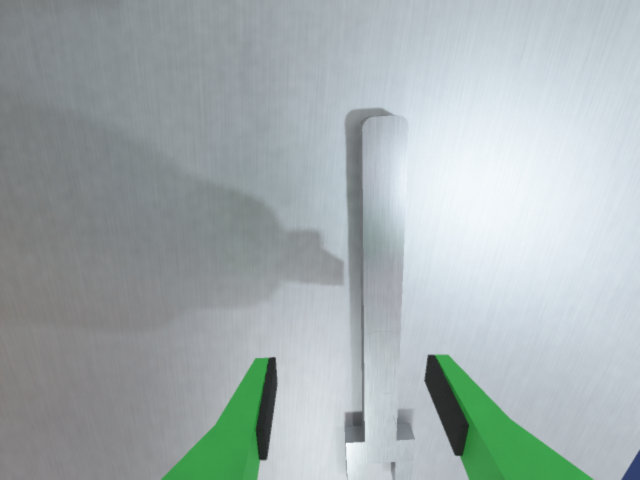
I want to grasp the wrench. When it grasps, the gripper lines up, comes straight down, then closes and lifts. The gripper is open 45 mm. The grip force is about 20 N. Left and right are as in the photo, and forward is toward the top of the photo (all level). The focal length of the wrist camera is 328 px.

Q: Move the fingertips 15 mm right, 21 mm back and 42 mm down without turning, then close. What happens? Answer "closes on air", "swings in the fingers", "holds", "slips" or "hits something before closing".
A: holds

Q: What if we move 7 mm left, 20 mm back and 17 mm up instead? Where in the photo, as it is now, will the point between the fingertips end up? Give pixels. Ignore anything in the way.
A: [331, 472]

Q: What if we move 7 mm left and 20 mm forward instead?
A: [329, 314]

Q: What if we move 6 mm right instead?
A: [371, 368]
